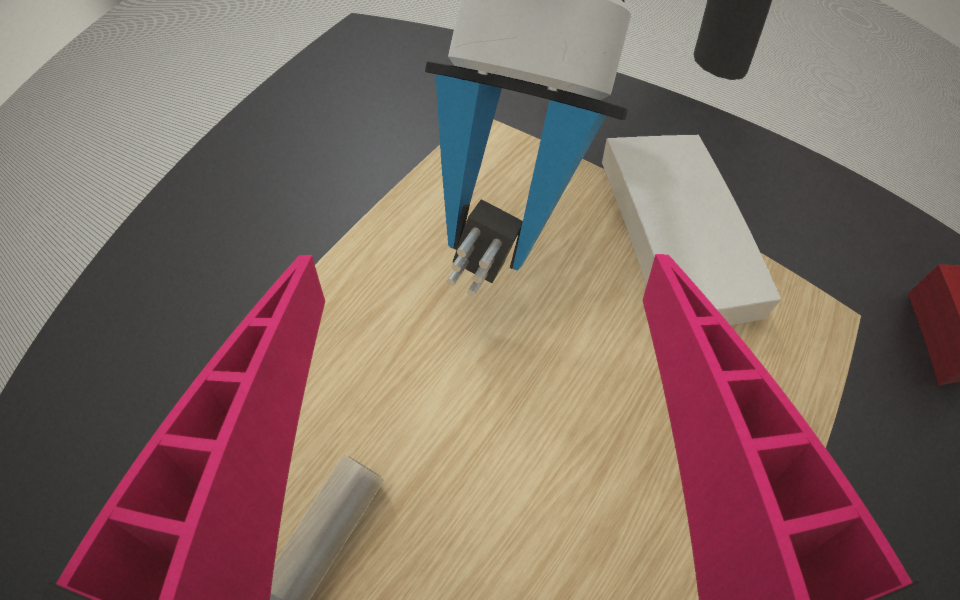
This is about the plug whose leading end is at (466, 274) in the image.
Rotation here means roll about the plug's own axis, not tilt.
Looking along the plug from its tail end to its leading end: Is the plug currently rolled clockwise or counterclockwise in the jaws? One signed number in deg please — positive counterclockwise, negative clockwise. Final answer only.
14
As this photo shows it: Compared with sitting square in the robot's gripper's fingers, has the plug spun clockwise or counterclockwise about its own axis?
clockwise
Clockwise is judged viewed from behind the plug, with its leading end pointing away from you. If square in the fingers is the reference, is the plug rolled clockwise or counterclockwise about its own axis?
counterclockwise
